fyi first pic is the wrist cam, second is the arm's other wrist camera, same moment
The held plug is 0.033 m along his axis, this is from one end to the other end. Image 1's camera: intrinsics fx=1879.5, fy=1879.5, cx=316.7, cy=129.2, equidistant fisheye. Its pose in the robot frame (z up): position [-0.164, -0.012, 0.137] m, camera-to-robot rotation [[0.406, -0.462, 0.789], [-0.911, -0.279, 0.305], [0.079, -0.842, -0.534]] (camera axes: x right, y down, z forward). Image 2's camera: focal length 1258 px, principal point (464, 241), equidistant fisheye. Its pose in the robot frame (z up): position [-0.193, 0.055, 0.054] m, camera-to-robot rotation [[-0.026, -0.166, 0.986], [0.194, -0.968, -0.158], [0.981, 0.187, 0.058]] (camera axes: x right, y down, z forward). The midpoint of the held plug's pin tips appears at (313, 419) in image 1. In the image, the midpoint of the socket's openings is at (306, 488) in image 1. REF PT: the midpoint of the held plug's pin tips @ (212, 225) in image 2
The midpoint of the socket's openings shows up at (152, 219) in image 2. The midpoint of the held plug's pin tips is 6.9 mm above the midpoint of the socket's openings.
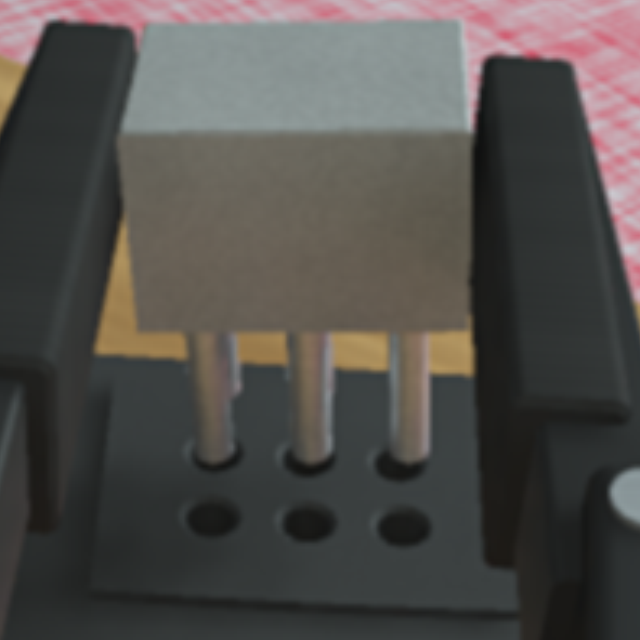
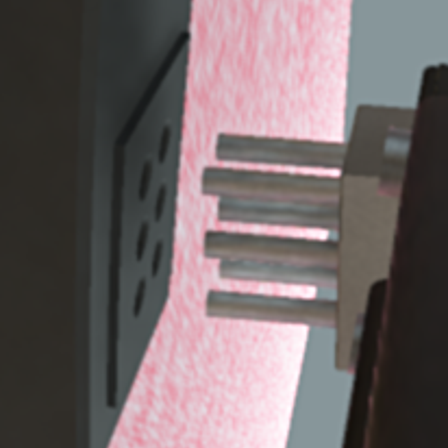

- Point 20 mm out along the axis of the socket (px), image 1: (325, 304)
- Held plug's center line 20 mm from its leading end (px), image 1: (304, 220)
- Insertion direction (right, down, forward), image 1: [-0.08, 0.84, 0.53]
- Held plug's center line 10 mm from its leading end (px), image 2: (299, 232)
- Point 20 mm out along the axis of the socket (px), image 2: (324, 252)
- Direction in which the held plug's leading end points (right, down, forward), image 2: [-1.00, -0.08, -0.02]
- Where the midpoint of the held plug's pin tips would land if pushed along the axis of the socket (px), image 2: (154, 214)
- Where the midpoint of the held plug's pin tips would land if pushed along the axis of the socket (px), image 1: (307, 479)
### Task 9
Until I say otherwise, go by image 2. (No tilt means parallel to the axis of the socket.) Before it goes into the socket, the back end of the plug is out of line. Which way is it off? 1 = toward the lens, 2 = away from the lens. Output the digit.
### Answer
1
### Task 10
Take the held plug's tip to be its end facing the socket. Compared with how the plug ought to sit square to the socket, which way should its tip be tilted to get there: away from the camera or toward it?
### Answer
Toward it
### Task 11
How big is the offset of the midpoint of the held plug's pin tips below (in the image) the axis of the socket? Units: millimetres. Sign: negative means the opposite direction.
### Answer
-1
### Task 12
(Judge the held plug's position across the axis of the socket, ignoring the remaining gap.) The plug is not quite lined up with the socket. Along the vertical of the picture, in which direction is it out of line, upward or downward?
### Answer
Upward
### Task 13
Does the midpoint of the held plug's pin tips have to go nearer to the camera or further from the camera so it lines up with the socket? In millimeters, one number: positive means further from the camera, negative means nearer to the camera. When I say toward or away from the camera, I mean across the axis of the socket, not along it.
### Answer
-1
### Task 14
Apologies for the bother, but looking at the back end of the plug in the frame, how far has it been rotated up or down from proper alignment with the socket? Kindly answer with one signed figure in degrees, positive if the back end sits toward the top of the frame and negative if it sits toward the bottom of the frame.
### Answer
+6.1°
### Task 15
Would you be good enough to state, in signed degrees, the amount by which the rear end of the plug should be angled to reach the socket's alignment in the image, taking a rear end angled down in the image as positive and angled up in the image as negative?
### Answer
+6.1°
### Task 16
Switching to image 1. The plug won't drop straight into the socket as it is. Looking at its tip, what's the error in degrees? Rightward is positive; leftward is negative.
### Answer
+6.5°
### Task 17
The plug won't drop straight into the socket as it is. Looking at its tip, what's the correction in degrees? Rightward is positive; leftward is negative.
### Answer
-6.5°
